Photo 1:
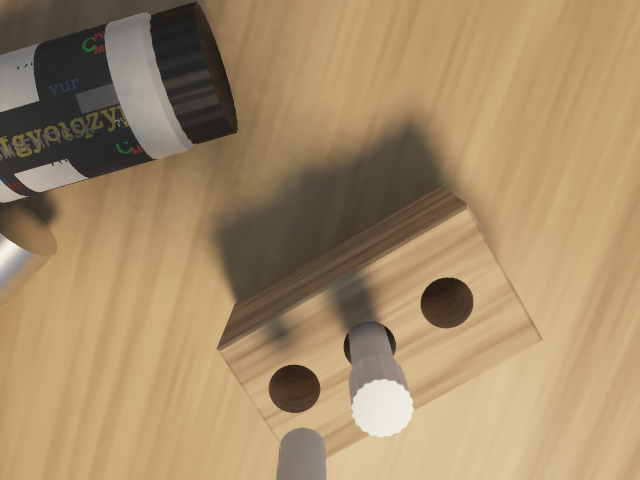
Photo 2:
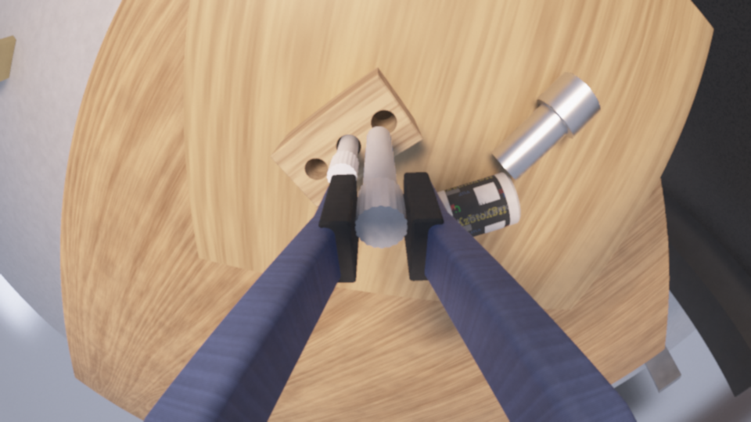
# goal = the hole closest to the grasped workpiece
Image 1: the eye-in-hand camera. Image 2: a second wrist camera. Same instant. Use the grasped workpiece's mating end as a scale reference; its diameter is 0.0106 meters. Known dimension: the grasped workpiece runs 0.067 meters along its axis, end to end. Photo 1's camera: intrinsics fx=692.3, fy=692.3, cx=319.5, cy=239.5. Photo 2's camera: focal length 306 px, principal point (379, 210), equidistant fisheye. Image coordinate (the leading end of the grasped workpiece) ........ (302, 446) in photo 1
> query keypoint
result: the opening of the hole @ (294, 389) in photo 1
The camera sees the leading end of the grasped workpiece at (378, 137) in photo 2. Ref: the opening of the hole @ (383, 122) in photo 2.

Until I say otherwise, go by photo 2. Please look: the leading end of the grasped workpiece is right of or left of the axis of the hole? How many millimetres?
Left, 3 mm
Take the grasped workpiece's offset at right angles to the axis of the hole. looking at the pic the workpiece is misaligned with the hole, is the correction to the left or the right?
to the right
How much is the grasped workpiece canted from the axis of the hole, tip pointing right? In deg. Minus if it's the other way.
0
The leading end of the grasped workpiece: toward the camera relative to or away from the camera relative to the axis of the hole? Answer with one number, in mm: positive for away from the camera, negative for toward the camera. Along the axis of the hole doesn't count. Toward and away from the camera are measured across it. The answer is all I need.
-2
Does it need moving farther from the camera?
Yes.
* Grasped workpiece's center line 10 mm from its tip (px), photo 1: (301, 469)
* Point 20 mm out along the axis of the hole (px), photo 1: (291, 423)
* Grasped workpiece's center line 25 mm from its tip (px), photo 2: (379, 159)
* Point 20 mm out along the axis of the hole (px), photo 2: (385, 134)
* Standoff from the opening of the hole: 28 mm
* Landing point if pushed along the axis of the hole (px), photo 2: (378, 119)
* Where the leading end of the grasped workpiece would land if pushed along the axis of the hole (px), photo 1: (305, 395)
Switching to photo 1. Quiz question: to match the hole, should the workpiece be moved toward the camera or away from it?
Toward it
